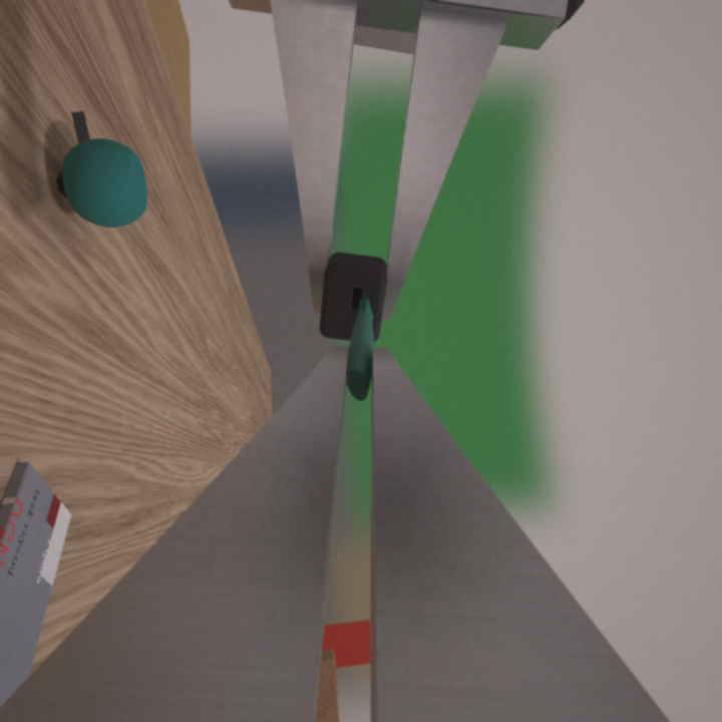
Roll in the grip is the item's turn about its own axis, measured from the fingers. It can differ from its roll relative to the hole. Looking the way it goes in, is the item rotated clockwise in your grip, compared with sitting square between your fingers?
No
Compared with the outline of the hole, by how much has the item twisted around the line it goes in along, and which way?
Anticlockwise, 24°.
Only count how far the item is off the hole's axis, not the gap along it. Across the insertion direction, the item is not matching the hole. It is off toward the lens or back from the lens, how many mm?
Toward the lens, 1 mm.
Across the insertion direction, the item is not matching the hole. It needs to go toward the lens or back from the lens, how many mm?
Back from the lens, 1 mm.
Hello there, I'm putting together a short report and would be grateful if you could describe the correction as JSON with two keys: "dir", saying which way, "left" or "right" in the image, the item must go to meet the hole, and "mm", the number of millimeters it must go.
{"dir": "left", "mm": 3}
